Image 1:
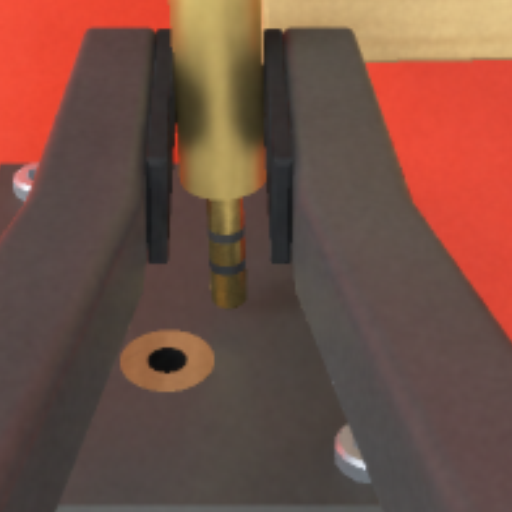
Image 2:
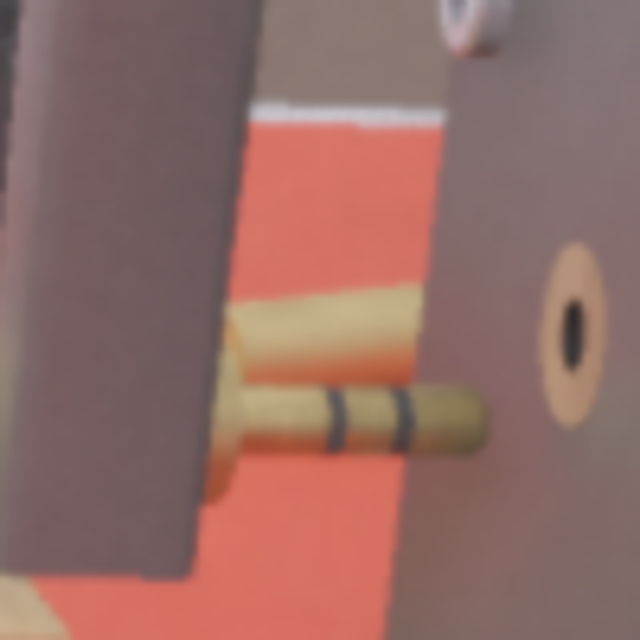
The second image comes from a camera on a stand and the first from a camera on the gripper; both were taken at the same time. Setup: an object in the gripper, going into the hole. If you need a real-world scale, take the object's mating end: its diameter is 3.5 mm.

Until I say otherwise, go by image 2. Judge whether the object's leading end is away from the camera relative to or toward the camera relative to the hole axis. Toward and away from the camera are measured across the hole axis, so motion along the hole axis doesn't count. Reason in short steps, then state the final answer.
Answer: Image 2: leading end at [481, 422], hole at [573, 335]
Image 1: leading end at [229, 301], hole at [167, 360]
Let g be the gap along the axis, d the offset away from image 2's camera, and s the offset downward in image 2
s ≈ 4.4 mm
In image 2 it looks 4.4 mm out along the axis: 0.94 g + 0.34 d = 4.4
In image 1 it looks 6.1 mm across the axis (right is positive): 0.97 d - 0.23 s = 6.1
Solving: g = 2.0 mm, d = 7.3 mm
Answer: Away
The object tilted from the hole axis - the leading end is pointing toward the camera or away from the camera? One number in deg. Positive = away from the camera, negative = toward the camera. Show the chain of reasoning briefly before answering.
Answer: If it were straight, the object would be seen about 71° from end-on
It's seen about 69° from end-on
Its back end leans 71 - 69 = 2° toward the camera, so its leading end points away from the camera
Answer: 2
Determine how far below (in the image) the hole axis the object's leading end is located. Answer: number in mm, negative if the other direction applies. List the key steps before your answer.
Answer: Leading end at [481, 422], hole at [573, 335]
Gap along the axis ≈ 2.0 mm
Pushed straight in, it lands at [520, 422]
Its miss has a component of 88.8 px down in the image
Scale that way ≈ 20.29 px/mm
Offset = 88.8 / 20.29 = 4.4 mm
Answer: 4.4
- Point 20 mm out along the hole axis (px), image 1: [164, 173]
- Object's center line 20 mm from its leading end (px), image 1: [220, 119]
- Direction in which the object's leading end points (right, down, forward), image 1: [0.04, 0.94, 0.33]
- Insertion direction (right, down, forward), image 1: [0.00, 0.94, 0.33]
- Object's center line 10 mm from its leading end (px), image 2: [292, 421]
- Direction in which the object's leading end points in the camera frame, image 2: [0.97, -0.01, 0.24]
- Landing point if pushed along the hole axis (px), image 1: [229, 319]
